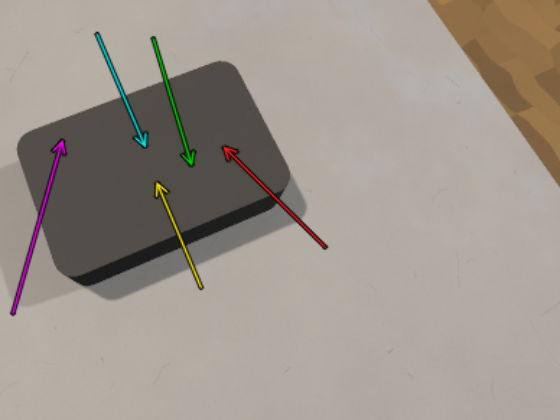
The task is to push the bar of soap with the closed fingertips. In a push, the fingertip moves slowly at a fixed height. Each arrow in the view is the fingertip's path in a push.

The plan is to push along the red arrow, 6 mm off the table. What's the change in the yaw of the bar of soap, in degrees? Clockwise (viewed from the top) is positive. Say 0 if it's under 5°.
-25
